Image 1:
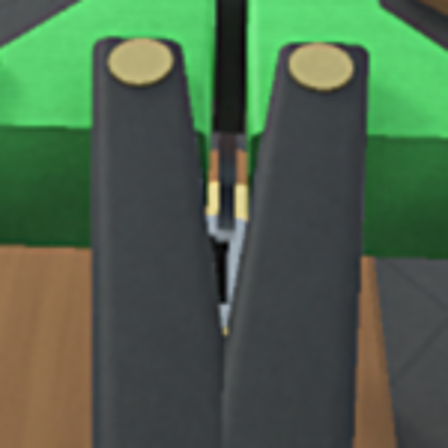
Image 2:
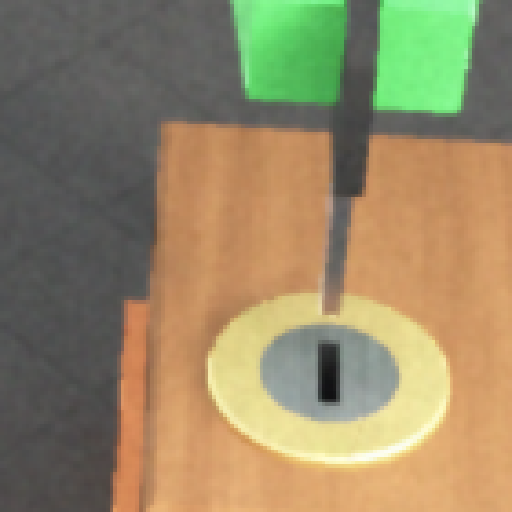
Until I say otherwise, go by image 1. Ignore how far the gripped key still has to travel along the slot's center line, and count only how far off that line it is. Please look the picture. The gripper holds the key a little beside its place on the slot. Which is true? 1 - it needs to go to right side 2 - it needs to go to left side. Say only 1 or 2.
2

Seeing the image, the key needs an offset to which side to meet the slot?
The left

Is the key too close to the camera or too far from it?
Too close

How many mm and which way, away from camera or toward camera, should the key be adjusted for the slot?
1 mm away from the camera.

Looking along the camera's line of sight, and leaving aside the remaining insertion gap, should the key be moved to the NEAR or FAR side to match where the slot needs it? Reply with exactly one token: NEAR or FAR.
FAR
